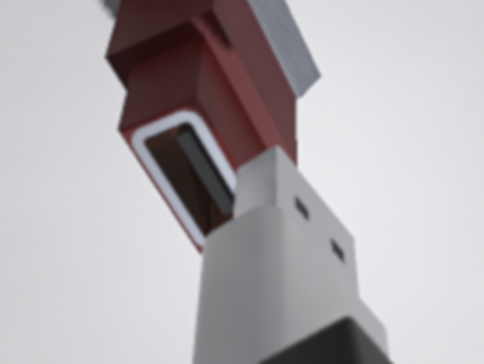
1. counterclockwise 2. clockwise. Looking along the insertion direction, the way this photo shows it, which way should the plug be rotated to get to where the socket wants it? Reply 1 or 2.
2
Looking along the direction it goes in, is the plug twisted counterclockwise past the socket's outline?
Yes.
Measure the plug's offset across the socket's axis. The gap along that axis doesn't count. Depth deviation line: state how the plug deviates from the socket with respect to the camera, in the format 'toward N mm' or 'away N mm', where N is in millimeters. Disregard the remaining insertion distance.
toward 4.0 mm
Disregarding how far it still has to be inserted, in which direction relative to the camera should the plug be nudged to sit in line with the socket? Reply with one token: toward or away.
away
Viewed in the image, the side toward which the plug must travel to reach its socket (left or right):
Left
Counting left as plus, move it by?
9.1 mm
